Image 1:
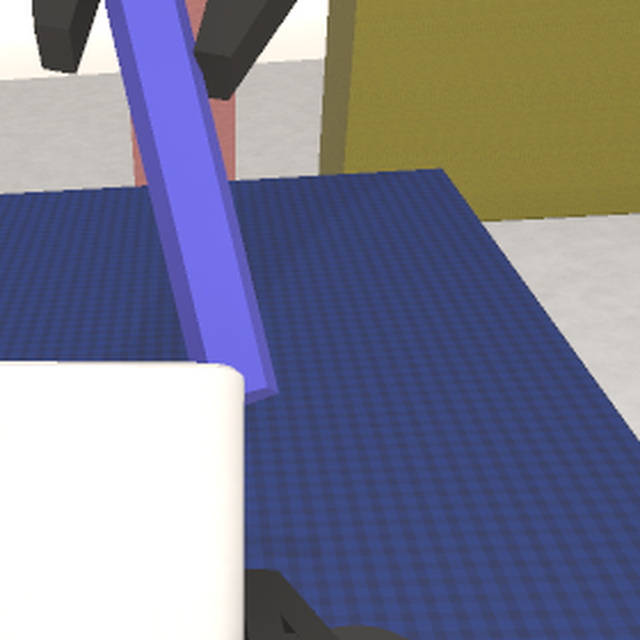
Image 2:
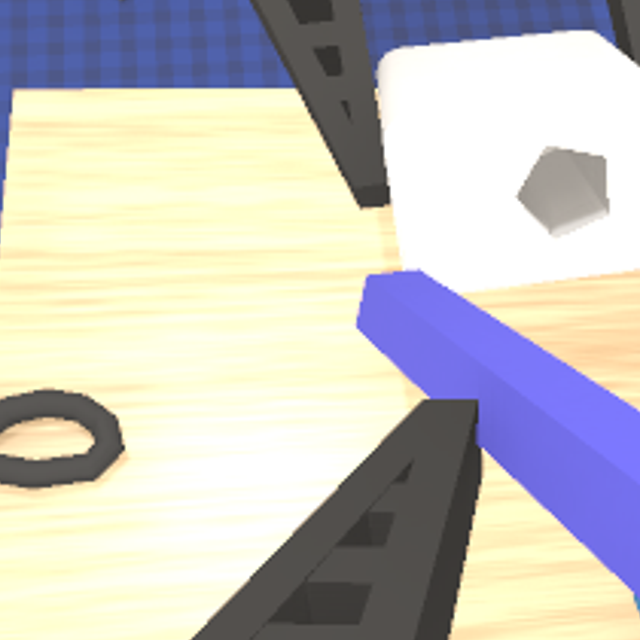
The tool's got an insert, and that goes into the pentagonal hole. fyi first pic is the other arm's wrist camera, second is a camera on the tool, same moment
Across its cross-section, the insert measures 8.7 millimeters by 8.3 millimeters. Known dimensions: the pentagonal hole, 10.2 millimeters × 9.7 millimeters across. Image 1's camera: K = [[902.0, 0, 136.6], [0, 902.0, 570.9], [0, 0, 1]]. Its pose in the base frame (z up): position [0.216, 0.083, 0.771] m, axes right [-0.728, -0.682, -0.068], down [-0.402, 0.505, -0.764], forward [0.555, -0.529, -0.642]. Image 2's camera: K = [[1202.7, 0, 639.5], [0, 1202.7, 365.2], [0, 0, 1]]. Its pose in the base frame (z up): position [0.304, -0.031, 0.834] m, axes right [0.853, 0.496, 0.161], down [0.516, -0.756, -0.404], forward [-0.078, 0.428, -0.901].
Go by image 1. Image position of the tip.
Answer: (240, 400)
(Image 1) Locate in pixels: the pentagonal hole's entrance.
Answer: (57, 394)
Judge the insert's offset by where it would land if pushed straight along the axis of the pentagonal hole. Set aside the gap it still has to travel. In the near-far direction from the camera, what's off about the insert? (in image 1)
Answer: It's too far from the camera.
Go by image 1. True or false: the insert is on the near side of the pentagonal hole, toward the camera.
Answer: False
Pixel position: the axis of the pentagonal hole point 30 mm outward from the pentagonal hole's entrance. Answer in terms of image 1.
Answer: (65, 111)
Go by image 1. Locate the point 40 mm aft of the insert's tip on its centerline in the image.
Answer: (156, 46)
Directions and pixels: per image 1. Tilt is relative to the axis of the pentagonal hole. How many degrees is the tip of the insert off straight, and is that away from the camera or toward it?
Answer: 6°, away from the camera
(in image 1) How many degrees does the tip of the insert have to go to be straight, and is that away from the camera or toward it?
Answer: 6°, toward the camera
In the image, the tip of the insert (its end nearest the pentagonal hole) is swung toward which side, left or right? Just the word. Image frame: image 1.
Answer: right
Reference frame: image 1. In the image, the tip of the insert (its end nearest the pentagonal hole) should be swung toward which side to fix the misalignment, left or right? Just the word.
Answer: left
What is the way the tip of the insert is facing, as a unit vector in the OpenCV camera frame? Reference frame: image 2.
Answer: [-0.43, -0.25, 0.87]
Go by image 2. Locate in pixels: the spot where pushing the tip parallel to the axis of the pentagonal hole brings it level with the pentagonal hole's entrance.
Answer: (395, 299)
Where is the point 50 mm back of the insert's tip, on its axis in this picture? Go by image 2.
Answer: (591, 462)
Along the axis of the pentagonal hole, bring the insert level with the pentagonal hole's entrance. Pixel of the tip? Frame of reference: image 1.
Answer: (240, 422)
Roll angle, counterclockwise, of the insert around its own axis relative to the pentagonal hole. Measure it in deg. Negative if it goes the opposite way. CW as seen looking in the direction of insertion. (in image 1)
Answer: 14
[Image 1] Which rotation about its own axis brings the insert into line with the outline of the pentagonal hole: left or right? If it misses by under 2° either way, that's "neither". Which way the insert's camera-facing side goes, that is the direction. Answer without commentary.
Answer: Left
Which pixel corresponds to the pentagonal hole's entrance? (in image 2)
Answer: (566, 191)
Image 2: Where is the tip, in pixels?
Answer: (395, 307)
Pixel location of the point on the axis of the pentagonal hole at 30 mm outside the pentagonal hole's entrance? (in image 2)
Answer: (624, 288)
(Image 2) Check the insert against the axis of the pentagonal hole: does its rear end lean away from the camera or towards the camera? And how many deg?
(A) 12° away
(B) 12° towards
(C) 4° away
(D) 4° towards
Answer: D
